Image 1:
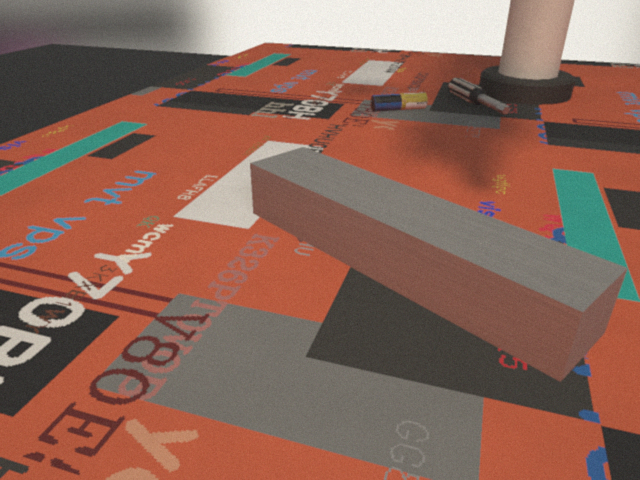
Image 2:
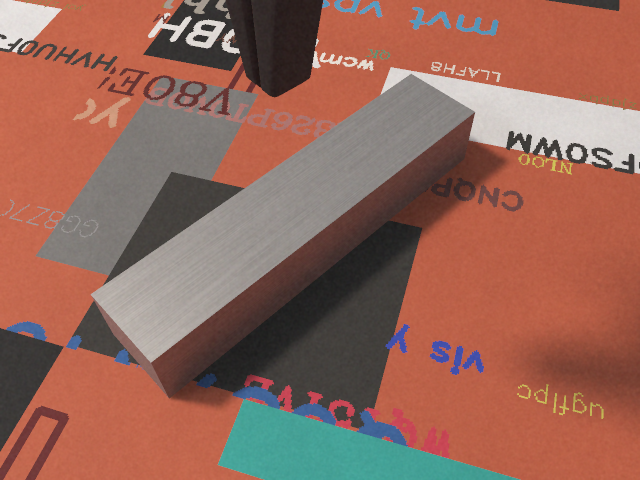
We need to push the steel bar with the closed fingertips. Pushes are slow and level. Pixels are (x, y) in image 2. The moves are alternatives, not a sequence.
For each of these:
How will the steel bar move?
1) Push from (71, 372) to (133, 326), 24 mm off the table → It slides along with almost no turn.
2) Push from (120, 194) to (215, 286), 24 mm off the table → It slides, and turns counterclockwise by about 20° (seen from above).
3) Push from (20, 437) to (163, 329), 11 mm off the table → It slides along with almost no turn.
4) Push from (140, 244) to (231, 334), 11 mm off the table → It slides, and turns counterclockwise by about 25° (seen from above).
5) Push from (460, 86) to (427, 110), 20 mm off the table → It slides along with almost no turn.
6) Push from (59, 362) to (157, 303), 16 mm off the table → It slides along with almost no turn.
